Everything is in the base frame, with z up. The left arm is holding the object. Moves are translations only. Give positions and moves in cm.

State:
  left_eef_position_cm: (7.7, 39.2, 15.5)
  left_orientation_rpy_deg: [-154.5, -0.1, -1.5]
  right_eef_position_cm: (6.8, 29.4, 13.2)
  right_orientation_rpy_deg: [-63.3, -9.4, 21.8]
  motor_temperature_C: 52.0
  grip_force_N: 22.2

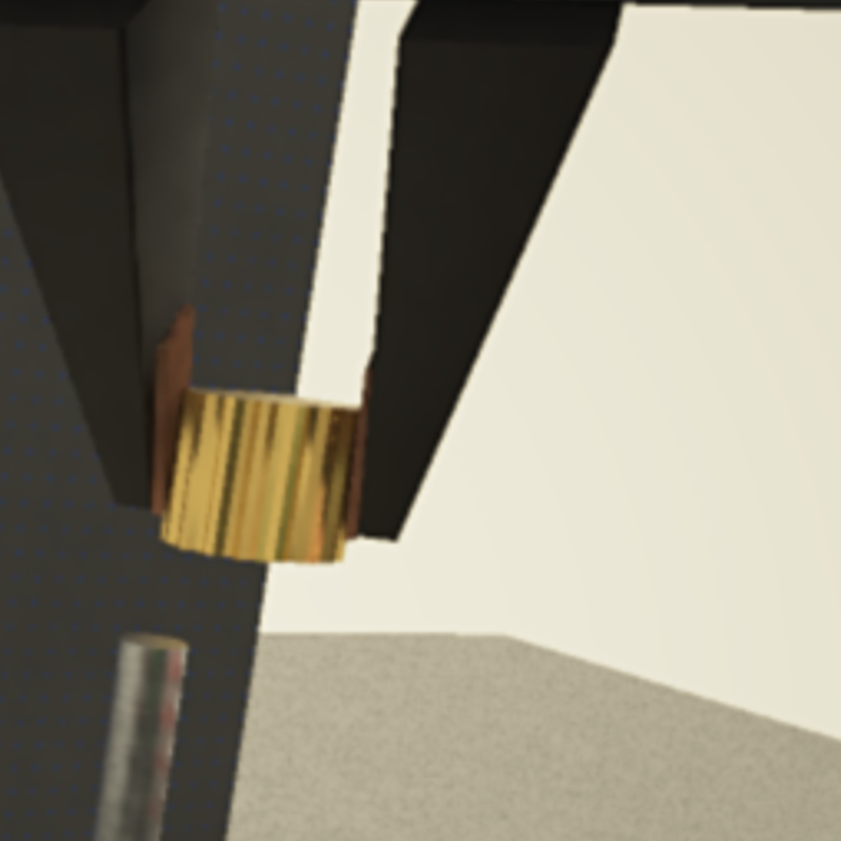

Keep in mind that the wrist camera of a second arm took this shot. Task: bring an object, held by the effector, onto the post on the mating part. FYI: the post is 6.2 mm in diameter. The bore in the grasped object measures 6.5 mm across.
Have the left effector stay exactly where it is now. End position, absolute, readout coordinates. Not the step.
(7.7, 39.2, 15.5)
